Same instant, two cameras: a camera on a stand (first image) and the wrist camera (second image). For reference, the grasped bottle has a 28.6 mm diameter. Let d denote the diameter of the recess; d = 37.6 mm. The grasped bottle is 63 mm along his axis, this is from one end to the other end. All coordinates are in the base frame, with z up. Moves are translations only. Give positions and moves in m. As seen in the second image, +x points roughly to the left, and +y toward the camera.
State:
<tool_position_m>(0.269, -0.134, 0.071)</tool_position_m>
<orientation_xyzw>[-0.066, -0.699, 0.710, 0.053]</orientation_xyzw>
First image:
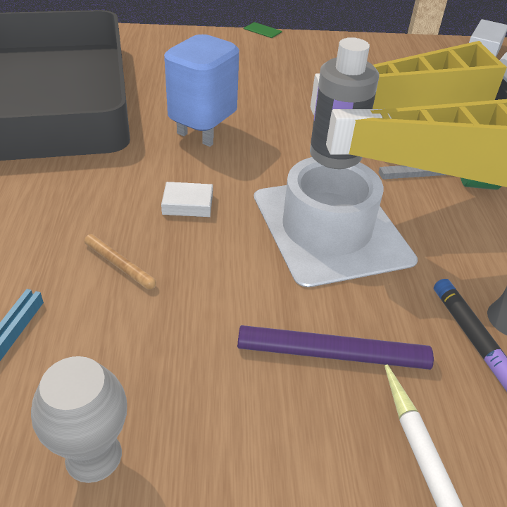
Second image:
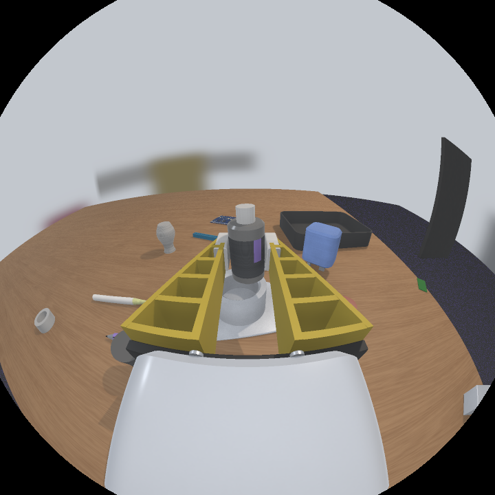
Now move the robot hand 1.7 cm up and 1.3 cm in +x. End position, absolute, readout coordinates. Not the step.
(0.282, -0.134, 0.088)
